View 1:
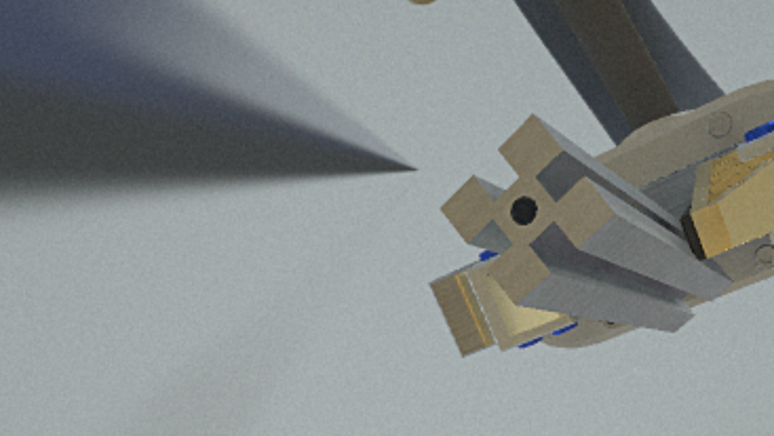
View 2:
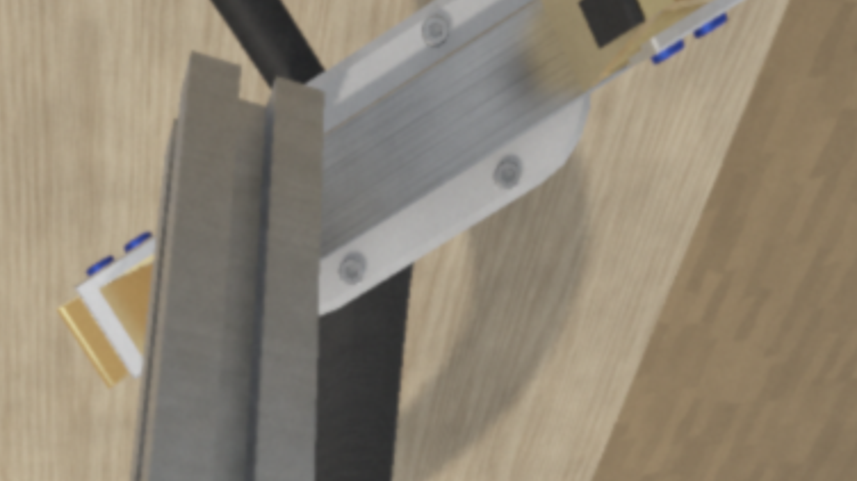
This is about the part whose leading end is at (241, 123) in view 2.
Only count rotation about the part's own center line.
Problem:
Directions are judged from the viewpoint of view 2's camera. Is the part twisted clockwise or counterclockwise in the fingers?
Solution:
clockwise
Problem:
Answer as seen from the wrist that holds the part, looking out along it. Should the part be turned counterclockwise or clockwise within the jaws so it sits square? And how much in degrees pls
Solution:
20° counterclockwise
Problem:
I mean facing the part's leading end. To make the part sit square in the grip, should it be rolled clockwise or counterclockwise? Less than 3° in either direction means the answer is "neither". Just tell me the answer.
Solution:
clockwise
